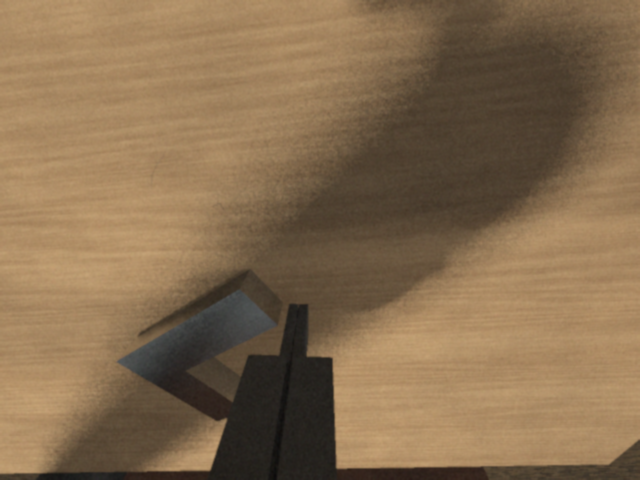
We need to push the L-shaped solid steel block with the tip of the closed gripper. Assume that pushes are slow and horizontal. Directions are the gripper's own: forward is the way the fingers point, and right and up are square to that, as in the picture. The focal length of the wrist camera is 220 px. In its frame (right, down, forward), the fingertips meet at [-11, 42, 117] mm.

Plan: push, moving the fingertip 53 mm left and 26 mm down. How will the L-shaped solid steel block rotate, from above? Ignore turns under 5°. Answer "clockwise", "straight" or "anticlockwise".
anticlockwise
